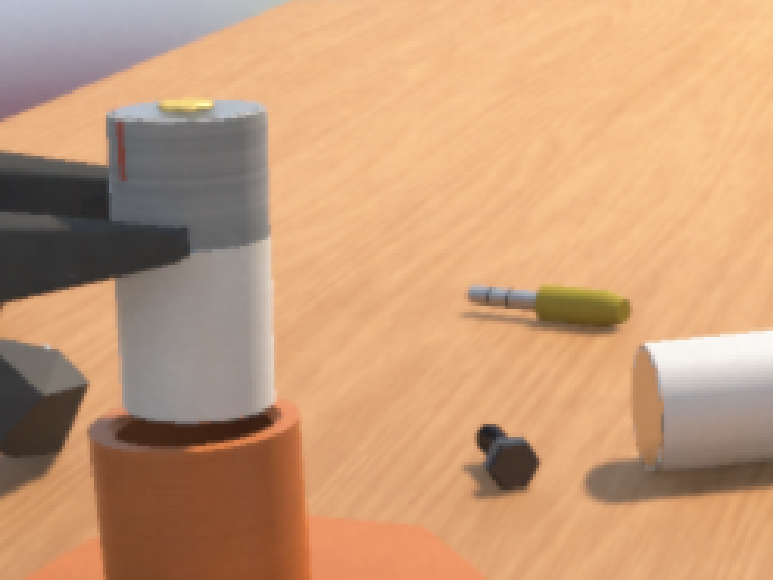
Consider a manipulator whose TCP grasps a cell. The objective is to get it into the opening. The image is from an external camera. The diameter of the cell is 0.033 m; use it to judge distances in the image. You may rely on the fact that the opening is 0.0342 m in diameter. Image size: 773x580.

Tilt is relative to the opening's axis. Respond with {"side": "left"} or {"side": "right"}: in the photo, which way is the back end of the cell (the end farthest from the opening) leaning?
{"side": "right"}
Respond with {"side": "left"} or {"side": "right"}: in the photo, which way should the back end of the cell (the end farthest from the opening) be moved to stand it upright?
{"side": "left"}
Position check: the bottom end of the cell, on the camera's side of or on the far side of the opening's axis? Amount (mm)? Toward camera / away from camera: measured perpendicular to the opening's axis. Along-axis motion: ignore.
Hard to tell from this view: probably between 1.0 mm to the camera's side and 10.0 mm to the far side. A closer look or another angle would help.
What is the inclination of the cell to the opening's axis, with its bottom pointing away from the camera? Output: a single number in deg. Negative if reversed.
-0.9
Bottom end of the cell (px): [198, 403]
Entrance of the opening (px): [193, 421]
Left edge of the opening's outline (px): [114, 428]
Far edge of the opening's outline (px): [192, 400]
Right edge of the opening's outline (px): [273, 414]
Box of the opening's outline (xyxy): [114, 399, 273, 444]
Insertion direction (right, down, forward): [0.08, 0.90, 0.43]
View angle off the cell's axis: 75.7 deg
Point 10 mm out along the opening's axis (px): [189, 375]
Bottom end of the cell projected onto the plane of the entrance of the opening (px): [199, 416]
